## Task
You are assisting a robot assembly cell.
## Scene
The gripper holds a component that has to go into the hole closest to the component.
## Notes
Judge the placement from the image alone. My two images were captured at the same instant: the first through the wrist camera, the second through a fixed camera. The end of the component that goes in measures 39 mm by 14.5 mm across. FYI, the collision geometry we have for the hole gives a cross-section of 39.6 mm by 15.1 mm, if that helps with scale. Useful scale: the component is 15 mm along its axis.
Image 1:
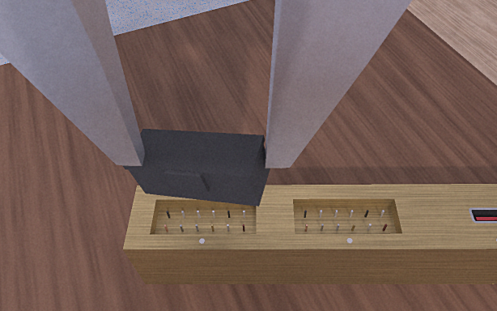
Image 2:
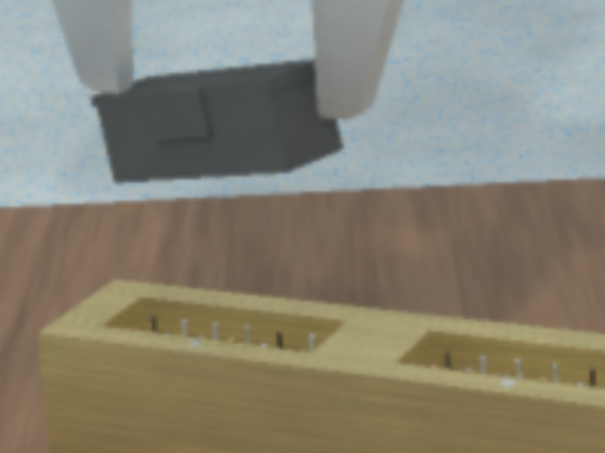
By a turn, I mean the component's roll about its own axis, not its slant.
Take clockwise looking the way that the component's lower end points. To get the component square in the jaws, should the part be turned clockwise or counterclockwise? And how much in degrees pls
Counterclockwise, 15°
